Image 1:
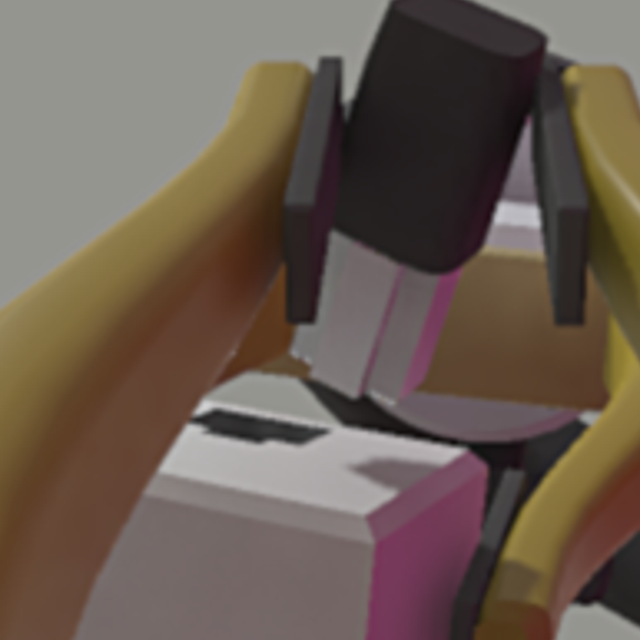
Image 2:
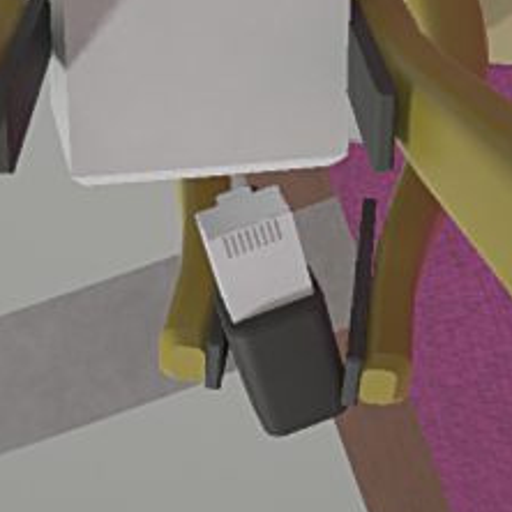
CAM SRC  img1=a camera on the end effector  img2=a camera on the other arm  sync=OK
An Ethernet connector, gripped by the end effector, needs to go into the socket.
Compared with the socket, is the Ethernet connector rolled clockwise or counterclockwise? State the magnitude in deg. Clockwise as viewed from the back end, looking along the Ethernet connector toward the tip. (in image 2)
1° clockwise
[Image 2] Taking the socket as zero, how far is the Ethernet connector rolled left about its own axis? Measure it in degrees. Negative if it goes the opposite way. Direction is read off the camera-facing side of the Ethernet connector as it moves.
-1
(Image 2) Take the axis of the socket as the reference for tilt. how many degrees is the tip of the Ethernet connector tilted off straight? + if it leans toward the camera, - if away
+15°
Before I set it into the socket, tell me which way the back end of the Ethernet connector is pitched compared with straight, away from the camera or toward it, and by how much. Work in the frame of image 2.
Away from the camera by 15°
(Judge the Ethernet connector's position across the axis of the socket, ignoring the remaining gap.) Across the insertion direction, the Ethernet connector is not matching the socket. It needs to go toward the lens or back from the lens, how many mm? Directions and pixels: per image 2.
Toward the lens, 1.3 mm.
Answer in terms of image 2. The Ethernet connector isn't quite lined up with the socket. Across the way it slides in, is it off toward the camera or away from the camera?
away
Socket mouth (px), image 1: (257, 426)
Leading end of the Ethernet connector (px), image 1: (356, 368)
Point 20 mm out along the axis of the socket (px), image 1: (274, 227)
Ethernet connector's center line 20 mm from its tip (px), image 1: (416, 186)
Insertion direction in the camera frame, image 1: [-0.09, 0.99, 0.06]
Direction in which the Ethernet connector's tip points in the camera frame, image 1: [-0.28, 0.90, 0.34]
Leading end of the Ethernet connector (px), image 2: (241, 211)
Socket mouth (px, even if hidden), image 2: (166, 162)
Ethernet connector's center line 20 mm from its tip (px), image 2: (275, 321)
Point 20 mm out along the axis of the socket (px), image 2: (170, 303)
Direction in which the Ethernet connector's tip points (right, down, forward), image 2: [-0.26, -0.85, -0.45]
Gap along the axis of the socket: 7.4 mm
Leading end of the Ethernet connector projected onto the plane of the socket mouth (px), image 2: (241, 158)
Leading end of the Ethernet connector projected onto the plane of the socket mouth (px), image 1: (349, 443)
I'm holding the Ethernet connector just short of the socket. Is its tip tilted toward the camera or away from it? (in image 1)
Away from the camera.
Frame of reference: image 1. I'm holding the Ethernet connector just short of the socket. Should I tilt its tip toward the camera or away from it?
Toward the camera.
